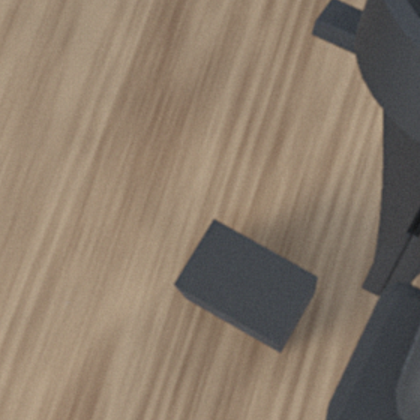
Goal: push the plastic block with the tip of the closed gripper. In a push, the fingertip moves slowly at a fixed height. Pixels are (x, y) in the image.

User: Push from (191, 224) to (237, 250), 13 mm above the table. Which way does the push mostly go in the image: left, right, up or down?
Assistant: right

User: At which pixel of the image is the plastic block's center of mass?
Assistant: (248, 288)

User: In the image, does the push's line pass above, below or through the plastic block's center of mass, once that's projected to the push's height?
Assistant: Above it

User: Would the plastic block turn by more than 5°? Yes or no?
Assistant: Yes
